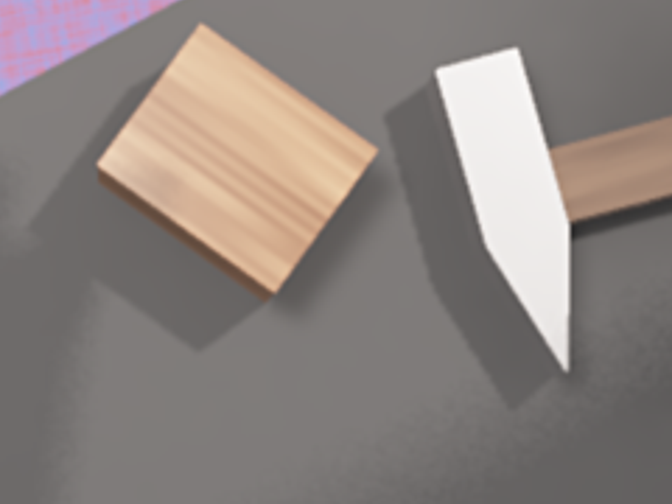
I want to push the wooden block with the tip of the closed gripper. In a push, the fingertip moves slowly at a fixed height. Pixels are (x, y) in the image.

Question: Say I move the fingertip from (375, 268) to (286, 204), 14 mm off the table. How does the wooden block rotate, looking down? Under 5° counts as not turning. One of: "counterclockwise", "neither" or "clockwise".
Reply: neither
